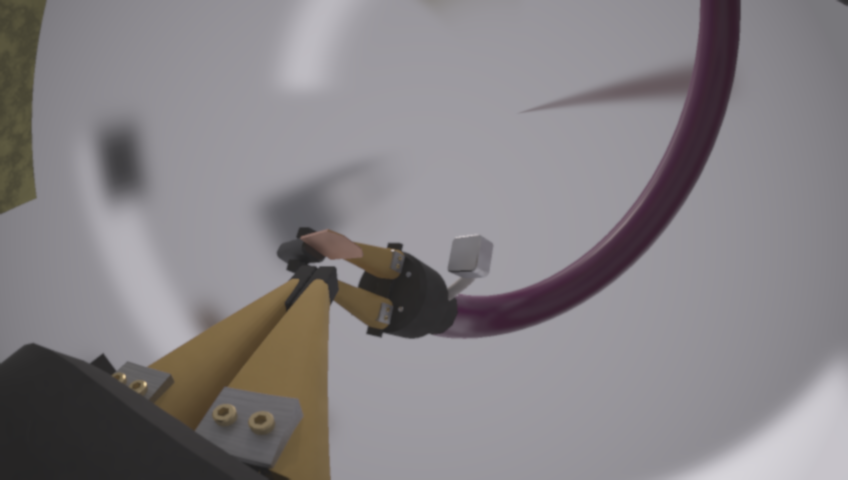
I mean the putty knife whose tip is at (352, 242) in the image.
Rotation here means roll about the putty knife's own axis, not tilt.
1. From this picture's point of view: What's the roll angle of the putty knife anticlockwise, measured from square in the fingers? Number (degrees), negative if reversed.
-13
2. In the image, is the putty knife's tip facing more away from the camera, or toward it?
toward
